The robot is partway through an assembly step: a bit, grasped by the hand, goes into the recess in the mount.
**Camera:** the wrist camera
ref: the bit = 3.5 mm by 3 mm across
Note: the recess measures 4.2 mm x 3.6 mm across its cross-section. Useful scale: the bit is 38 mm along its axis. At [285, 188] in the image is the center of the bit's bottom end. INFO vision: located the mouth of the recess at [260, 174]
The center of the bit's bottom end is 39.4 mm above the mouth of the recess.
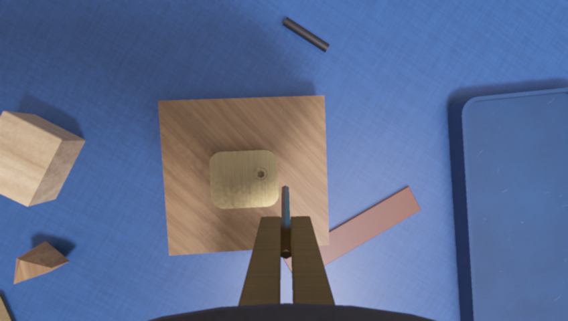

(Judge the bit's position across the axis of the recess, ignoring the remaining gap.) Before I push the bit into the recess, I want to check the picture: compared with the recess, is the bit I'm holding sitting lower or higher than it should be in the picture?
lower
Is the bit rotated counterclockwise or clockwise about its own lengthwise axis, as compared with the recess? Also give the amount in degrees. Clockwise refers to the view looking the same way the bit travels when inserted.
Can't tell exactly from this view: somewhere between 12° clockwise and 25° counterclockwise. A closer look or another angle would help.
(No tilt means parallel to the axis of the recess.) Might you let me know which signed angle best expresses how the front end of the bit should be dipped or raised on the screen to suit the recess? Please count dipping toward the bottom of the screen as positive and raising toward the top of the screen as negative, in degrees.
+20°
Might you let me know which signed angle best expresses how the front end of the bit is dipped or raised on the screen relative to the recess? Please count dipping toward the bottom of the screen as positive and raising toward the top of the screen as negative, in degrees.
-20°
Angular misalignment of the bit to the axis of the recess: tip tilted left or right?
Right
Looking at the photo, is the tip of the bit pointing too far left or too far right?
It's pointing too far right.
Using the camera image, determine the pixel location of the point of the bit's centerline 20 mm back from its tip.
[285, 217]
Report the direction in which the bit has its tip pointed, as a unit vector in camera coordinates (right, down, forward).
[0.00, -0.40, 0.92]
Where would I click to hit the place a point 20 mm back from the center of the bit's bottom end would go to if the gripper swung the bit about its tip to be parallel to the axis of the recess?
[289, 198]
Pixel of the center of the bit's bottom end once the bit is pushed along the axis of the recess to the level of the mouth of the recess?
[280, 176]
